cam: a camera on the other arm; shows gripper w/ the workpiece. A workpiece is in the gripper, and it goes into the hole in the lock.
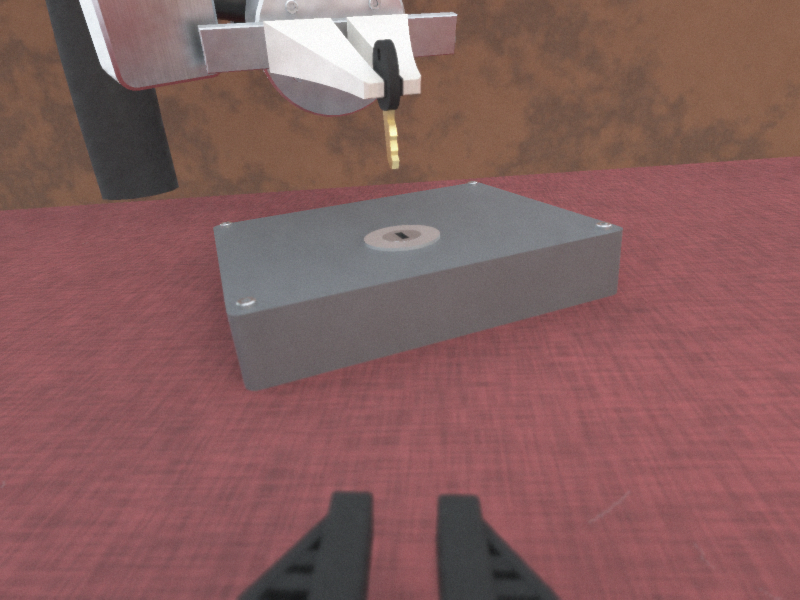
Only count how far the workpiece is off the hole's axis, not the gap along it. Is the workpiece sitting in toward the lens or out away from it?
out
